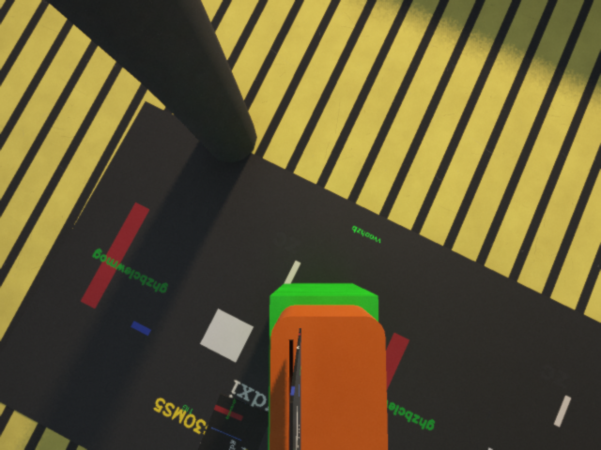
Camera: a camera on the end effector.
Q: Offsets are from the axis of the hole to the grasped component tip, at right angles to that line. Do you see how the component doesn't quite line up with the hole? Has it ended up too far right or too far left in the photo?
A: It's ended up too far right.
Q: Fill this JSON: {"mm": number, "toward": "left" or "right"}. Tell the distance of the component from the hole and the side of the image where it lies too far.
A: {"mm": 4.0, "toward": "right"}
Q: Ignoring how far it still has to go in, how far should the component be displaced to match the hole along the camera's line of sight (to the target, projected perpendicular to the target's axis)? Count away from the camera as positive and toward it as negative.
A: +8.9 mm
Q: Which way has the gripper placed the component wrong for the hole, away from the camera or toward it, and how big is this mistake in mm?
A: Toward the camera, 8.9 mm.
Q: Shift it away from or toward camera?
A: Away
